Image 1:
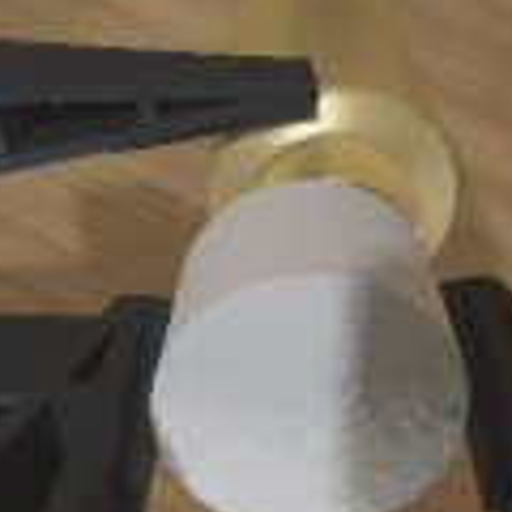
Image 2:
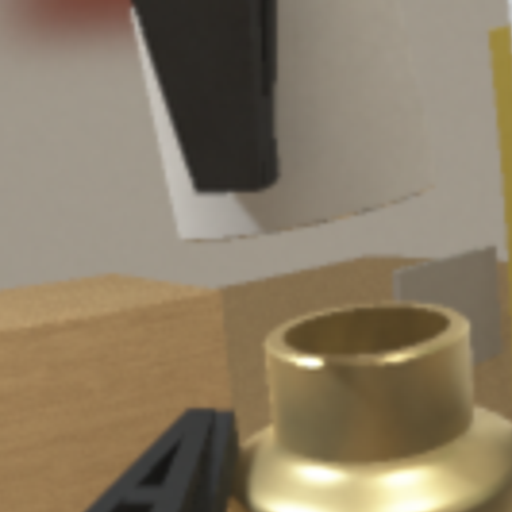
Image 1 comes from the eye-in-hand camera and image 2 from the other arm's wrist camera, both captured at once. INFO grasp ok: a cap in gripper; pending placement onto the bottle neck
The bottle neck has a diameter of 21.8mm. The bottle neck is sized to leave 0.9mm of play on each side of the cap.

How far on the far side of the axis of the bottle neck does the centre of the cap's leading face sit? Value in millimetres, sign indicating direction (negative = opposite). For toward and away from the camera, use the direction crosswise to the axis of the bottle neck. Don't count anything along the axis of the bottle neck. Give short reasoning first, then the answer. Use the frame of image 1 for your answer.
Image 1: leading end at (307, 296), bottle neck at (338, 259)
Image 2: leading end at (309, 209), bottle neck at (366, 328)
Let g be the gap along the axis, d the offset away from image 1's camera, and s the offset to the right in image 1
s ≈ -3.8 mm
In image 1 it looks 3.6 mm out along the axis: 0.51 g + 0.86 d + 0.03 s = 3.6
In image 2 it looks 12.5 mm out along the axis: 0.96 g - 0.06 d + 0.27 s = 12.5
Solving: g = 13.8 mm, d = -3.9 mm
Answer: -3.9
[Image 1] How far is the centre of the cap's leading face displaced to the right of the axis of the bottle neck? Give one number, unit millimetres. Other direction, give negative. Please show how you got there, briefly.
Leading end at (307, 296), bottle neck at (338, 259)
Gap along the axis ≈ 13.9 mm
Pushed straight on, it lands at (304, 233)
Its miss has a component of 31.9 px to the left
Scale that way ≈ 8.46 px/mm
Offset = 31.9 / 8.46 = 3.8 mm
Answer: -3.8
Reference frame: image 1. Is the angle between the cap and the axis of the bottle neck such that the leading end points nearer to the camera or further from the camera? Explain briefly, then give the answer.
If it were straight, the cap would be seen about 33° from end-on
It's seen about 26° from end-on
Its tail end leans 33 - 26 = 7° nearer to the camera, so its leading end points further from the camera
Answer: Further
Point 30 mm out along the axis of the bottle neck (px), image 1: (353, 417)
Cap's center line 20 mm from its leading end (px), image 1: (310, 394)
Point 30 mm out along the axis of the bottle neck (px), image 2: (338, 46)
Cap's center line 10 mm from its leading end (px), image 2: (288, 112)
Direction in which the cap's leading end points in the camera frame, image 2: [0.21, 0.97, -0.07]
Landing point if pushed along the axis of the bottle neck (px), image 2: (321, 340)
